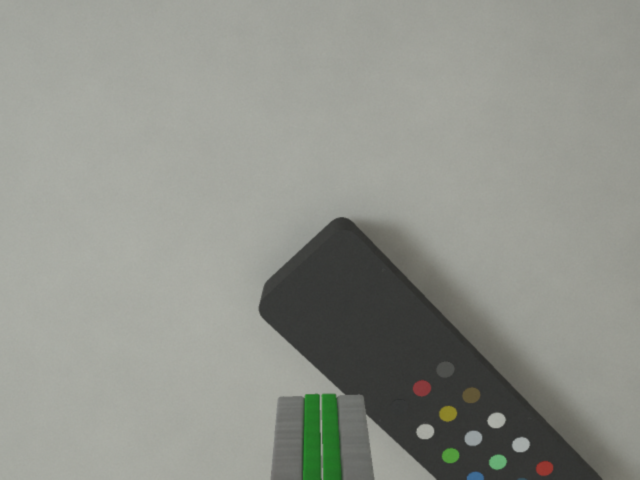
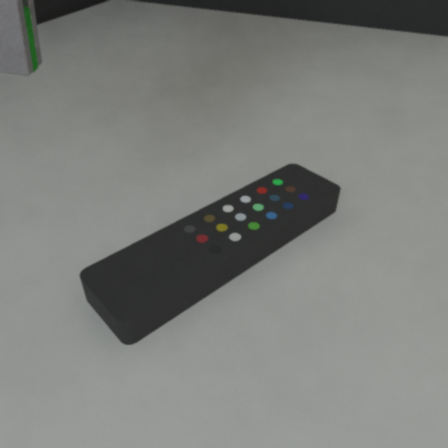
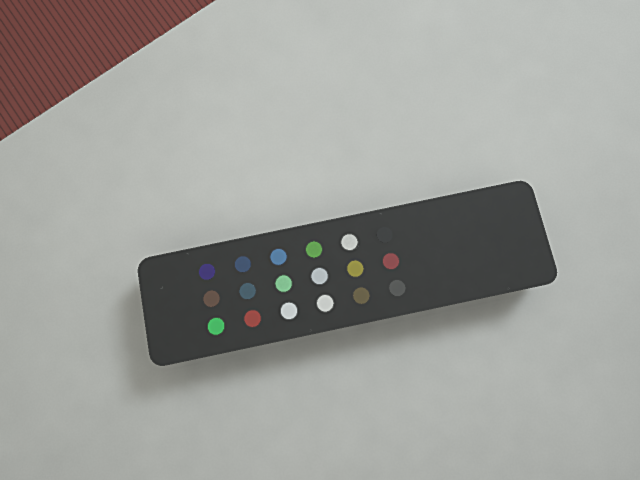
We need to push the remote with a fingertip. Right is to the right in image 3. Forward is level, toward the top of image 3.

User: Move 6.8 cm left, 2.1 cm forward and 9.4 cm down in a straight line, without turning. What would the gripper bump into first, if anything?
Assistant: Nothing
